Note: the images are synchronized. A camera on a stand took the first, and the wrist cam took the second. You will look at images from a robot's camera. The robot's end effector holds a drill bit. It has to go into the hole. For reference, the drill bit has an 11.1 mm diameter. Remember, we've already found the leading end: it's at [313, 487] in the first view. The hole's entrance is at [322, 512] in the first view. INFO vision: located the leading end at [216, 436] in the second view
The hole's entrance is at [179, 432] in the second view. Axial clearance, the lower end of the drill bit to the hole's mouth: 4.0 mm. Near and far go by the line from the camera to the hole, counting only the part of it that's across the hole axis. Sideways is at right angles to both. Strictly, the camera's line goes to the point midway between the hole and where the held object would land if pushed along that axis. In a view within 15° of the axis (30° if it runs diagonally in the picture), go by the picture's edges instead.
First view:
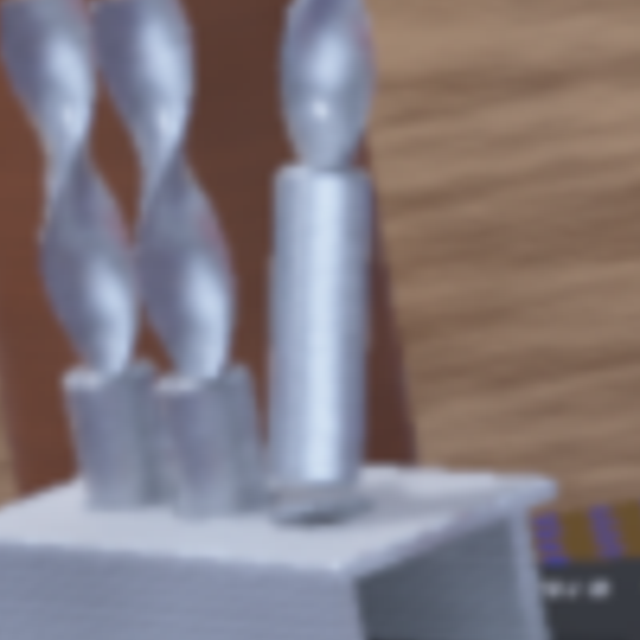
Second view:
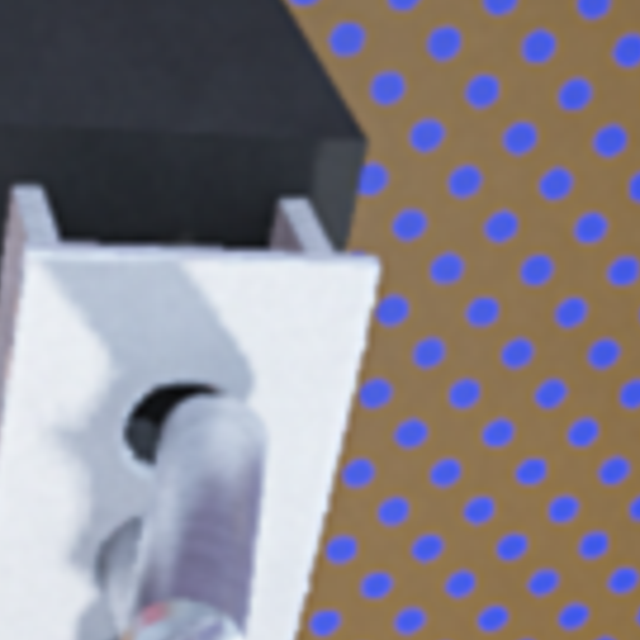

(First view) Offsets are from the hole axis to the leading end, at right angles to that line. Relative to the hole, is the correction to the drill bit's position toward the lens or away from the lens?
Away from the lens
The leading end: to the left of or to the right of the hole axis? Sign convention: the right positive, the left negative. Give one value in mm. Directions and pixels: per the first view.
-1
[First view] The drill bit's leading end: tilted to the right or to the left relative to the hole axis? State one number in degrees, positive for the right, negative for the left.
-12
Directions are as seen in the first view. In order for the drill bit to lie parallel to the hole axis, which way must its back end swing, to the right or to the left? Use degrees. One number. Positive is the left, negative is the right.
12
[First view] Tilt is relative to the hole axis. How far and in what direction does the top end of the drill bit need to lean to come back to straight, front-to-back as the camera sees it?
12° toward the camera
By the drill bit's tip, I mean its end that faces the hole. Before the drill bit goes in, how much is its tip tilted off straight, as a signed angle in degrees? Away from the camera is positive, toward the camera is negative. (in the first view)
-12°
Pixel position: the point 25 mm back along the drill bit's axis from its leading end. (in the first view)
[321, 273]
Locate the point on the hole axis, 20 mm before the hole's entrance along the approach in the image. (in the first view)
[293, 348]
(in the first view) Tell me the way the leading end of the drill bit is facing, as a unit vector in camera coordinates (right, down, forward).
[-0.04, 1.00, 0.05]
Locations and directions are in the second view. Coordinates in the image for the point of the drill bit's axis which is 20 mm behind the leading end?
[199, 548]
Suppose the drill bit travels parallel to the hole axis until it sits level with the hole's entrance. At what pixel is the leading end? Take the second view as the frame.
[208, 415]
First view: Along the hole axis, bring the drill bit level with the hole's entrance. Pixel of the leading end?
[319, 519]
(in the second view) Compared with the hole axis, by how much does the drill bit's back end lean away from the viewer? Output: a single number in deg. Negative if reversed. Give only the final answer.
-7
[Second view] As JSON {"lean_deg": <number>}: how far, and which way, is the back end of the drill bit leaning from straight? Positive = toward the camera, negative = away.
{"lean_deg": 7}
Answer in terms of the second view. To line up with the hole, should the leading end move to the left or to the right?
Left
